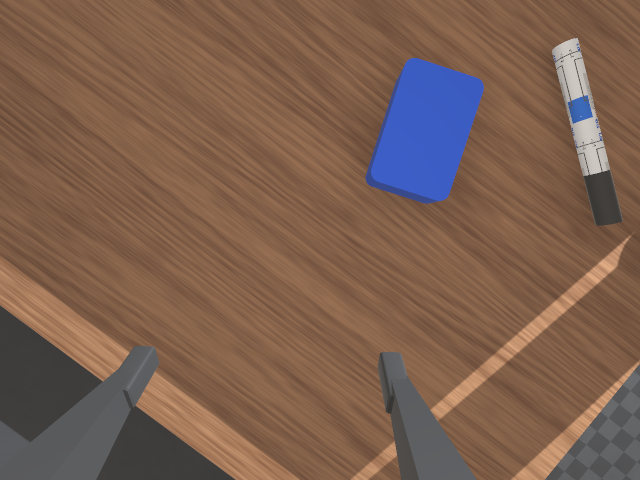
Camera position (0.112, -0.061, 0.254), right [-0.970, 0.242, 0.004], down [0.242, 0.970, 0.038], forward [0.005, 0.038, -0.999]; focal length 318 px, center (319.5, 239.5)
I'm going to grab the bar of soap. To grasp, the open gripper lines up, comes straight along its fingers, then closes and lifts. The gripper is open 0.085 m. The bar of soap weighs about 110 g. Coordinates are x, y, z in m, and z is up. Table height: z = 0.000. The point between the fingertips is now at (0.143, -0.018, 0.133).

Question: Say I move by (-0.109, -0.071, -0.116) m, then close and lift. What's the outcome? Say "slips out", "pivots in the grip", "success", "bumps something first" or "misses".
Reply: success

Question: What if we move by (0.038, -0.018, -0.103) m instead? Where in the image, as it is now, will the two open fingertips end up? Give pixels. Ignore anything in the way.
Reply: (173, 285) and (293, 288)

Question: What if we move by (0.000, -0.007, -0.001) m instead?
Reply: (154, 335) and (373, 340)

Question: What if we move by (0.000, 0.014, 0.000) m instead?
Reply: (167, 388) and (386, 393)

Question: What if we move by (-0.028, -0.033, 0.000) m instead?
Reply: (205, 253) and (428, 259)

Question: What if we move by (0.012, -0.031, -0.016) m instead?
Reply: (130, 277) and (327, 282)

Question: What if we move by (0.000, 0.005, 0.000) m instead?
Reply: (161, 367) and (381, 372)
